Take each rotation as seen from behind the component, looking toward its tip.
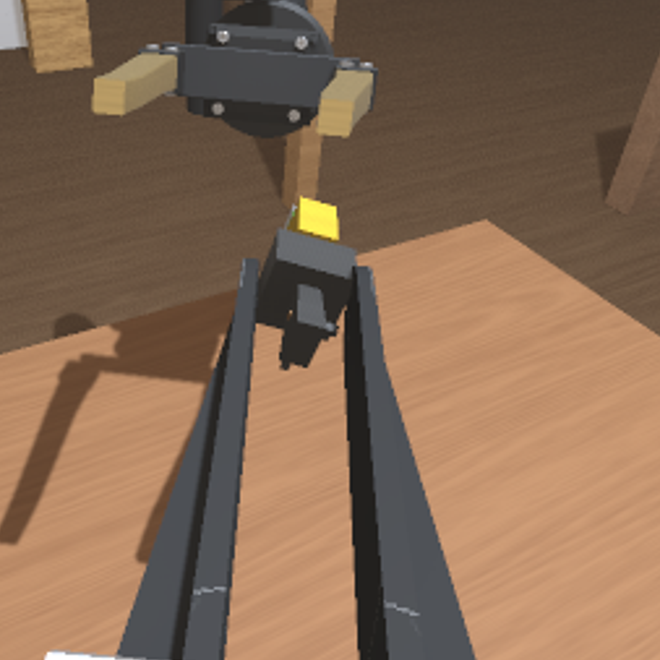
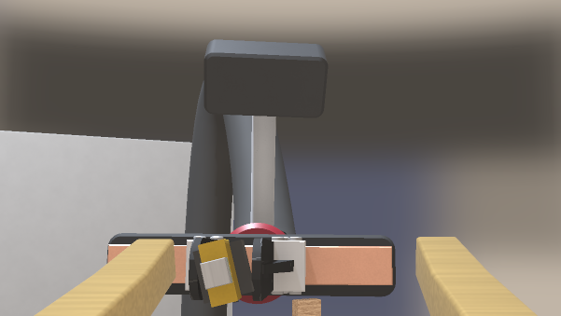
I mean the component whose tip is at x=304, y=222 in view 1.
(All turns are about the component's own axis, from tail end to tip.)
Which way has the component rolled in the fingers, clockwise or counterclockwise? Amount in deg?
14° clockwise

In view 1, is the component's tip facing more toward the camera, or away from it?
away

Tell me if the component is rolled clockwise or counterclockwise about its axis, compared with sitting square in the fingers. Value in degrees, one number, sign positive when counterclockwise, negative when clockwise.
-14
